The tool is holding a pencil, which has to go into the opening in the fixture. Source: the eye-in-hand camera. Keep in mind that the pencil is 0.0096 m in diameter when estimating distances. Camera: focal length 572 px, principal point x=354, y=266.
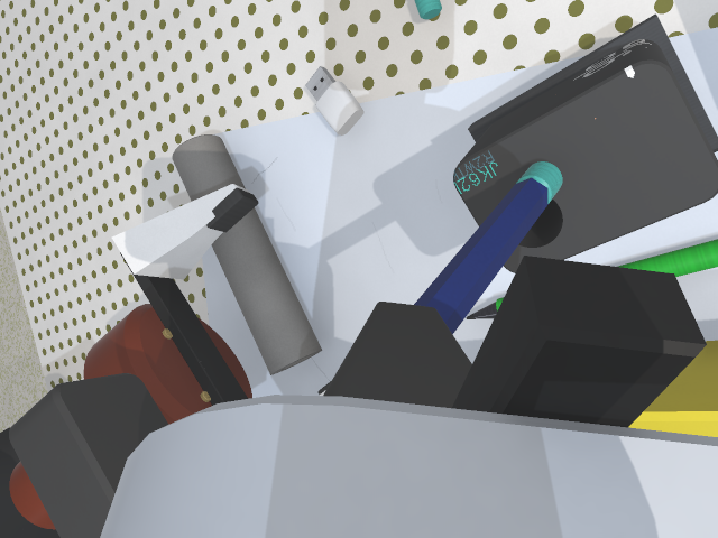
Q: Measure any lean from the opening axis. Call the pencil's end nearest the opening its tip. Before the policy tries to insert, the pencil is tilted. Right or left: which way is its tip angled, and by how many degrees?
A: Right, 10 degrees

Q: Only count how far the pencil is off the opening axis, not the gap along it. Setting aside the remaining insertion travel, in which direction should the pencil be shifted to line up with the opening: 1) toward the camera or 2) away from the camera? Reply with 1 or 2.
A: 2

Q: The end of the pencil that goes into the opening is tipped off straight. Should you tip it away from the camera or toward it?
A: away

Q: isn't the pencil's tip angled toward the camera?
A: yes
